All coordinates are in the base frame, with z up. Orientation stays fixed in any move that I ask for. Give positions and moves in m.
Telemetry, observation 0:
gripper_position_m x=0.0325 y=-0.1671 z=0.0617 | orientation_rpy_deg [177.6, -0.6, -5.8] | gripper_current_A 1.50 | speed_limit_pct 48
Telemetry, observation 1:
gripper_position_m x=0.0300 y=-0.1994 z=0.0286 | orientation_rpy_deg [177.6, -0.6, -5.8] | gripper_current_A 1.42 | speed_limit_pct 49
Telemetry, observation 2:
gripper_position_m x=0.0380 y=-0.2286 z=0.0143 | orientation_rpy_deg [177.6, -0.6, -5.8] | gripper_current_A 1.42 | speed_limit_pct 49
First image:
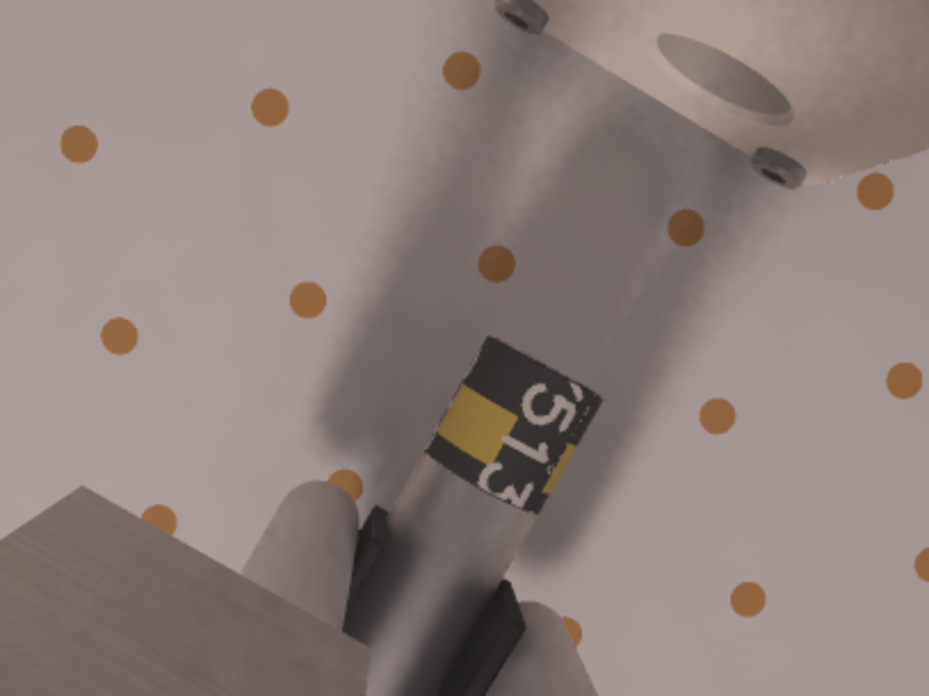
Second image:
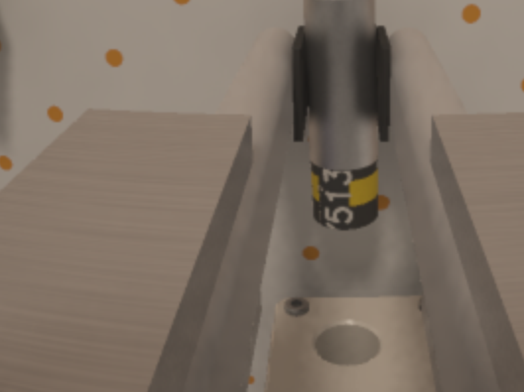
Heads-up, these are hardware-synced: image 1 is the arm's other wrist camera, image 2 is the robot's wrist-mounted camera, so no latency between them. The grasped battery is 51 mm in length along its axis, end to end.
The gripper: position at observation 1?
x=0.0300 y=-0.1994 z=0.0286
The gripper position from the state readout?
x=0.0380 y=-0.2286 z=0.0143
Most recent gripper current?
1.42 A
